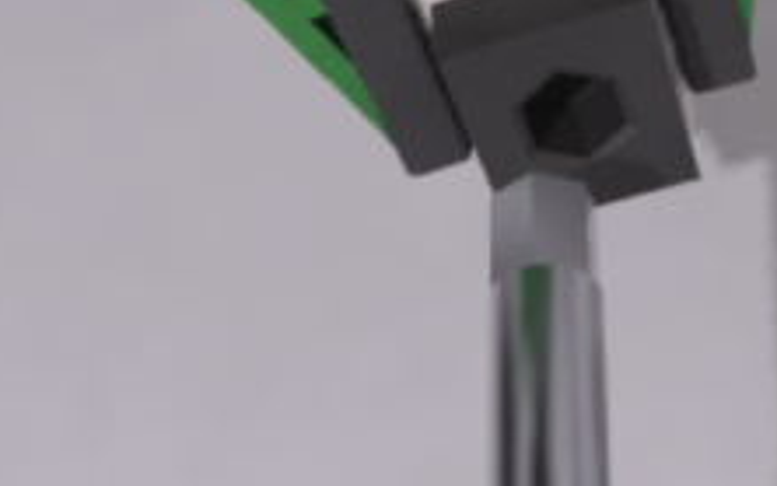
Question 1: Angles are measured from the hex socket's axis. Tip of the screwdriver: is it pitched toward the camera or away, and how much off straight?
Toward, 14°

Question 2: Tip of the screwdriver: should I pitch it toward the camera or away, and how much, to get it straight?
Away, 14°

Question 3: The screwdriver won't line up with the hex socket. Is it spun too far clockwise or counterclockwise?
It's spun 4° too far clockwise.

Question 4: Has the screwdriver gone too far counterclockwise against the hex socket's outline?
No

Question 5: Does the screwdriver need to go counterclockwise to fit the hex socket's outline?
Yes

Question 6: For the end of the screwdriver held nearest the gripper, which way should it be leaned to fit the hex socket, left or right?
right

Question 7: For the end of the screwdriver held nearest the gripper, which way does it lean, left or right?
left

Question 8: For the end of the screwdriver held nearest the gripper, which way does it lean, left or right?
left

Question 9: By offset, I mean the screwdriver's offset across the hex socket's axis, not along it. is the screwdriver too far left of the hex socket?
yes

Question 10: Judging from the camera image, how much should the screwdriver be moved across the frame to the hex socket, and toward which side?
4 mm toward the right

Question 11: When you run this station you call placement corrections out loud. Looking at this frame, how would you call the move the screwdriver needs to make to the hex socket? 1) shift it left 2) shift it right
2
